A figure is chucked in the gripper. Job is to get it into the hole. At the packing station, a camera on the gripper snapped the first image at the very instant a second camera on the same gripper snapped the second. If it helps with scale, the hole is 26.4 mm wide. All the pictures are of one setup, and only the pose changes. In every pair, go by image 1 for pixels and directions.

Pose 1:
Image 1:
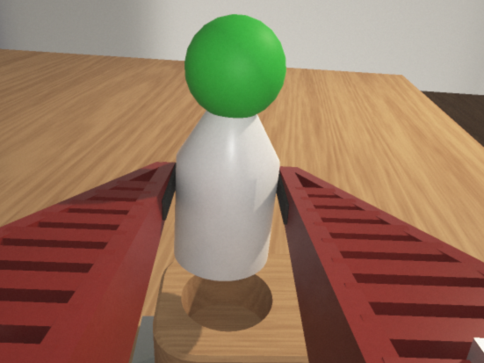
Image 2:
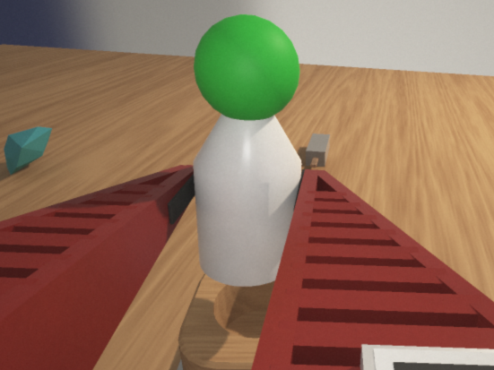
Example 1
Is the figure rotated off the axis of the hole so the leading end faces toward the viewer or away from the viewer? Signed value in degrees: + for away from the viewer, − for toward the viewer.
-2

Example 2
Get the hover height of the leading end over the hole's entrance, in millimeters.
16.9 mm

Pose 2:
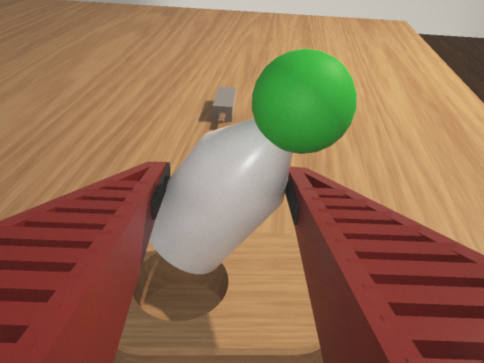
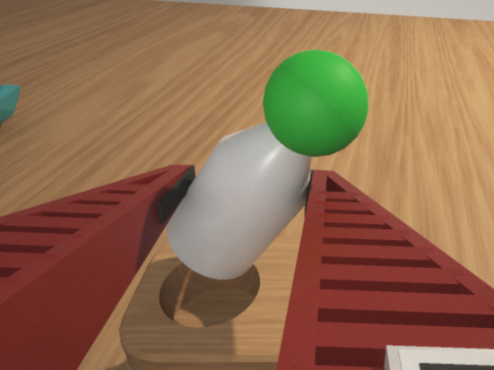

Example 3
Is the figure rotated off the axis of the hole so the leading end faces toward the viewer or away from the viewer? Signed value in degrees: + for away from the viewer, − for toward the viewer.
6

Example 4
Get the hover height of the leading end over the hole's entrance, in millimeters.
11.8 mm

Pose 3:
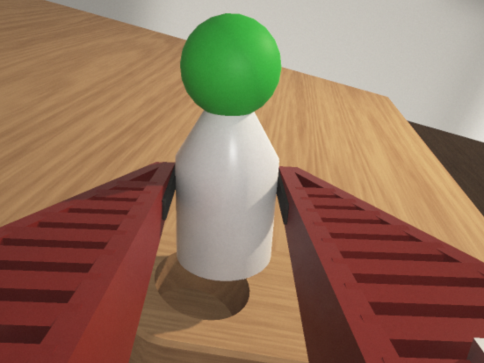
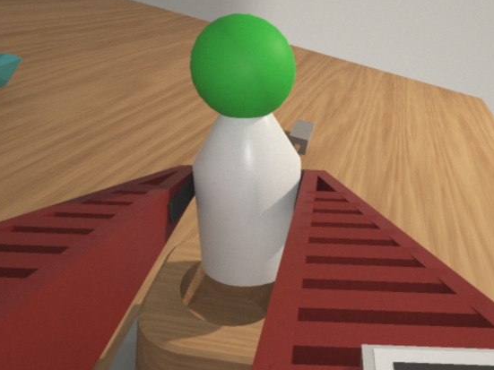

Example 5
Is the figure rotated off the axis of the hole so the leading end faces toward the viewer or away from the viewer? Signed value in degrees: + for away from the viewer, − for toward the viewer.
-3

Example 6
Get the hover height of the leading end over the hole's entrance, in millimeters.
9.7 mm

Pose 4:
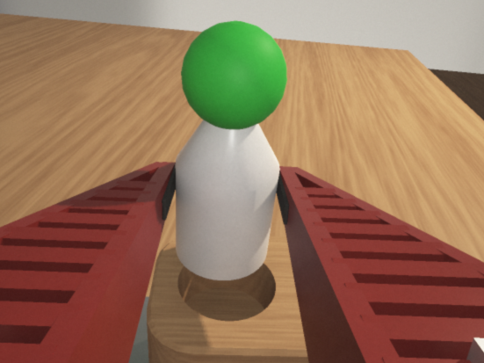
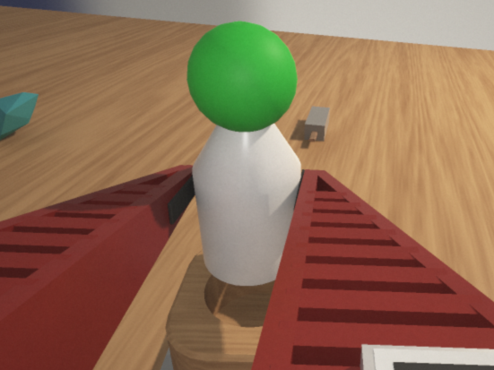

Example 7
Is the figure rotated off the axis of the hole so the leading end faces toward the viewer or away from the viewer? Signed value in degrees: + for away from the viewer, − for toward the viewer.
3

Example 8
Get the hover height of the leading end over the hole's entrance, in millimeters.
6.4 mm

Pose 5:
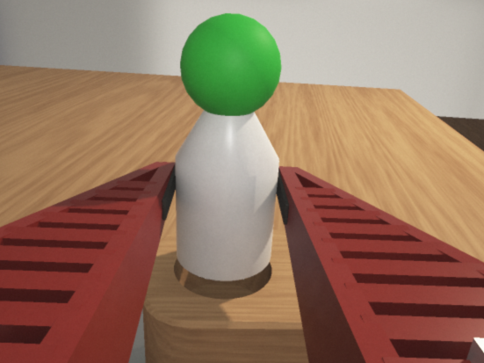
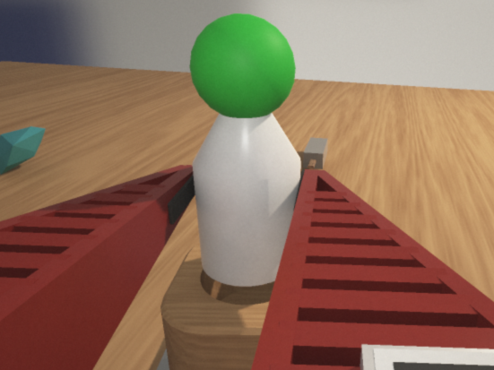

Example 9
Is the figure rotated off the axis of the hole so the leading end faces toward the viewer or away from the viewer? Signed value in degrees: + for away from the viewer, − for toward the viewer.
0

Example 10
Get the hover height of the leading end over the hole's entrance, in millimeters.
4.3 mm

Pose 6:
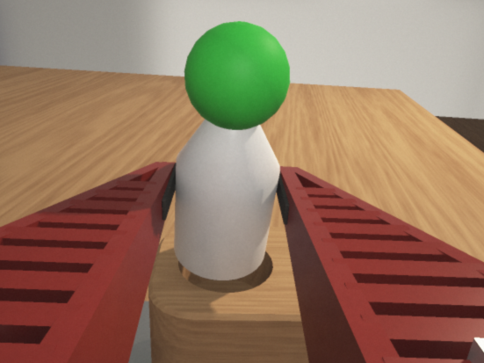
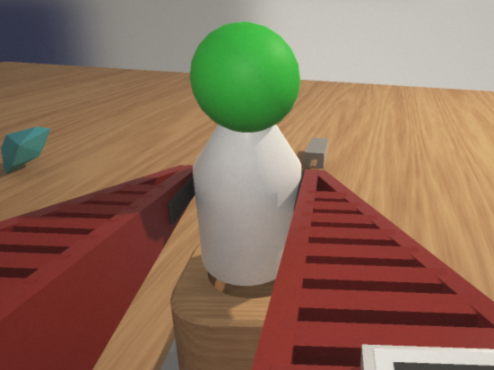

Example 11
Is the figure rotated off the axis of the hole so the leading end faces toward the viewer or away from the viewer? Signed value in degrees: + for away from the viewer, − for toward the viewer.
10

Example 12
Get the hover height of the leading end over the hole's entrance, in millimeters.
4.8 mm
